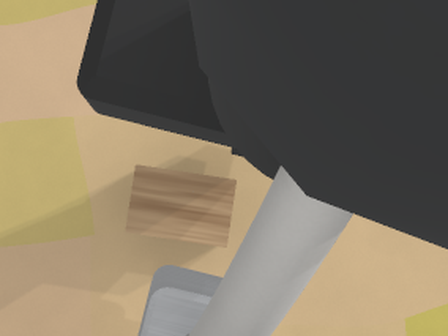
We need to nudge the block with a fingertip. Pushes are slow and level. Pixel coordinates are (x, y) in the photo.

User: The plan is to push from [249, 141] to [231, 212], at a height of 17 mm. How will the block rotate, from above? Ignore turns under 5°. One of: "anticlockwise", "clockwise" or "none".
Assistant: clockwise
